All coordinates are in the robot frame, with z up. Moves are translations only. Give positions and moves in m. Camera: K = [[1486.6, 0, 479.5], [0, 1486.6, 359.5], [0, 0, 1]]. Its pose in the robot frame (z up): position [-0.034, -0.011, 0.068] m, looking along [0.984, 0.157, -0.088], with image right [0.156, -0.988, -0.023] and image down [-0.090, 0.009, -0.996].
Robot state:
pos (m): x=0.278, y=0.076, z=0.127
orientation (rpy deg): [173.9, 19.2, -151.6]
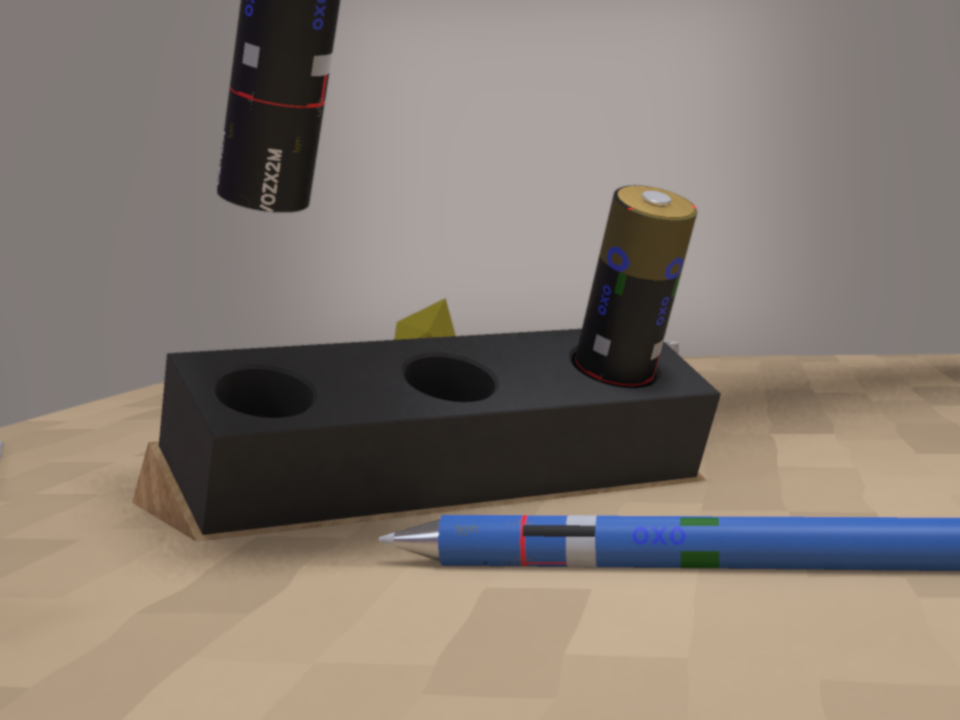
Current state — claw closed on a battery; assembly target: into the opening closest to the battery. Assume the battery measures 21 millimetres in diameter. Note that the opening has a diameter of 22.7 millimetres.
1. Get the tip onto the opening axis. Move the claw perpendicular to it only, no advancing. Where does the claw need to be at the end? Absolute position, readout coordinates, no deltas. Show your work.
Now at x=0.278, y=0.076, z=0.127
Move by x=-0.012, y=-0.008, z=-0.007
x: 0.278 - 0.012 = 0.266
y: 0.076 - 0.008 = 0.068
z: 0.127 - 0.007 = 0.120
Answer: x=0.266, y=0.068, z=0.120
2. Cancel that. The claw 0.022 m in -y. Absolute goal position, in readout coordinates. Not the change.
x=0.278, y=0.054, z=0.127
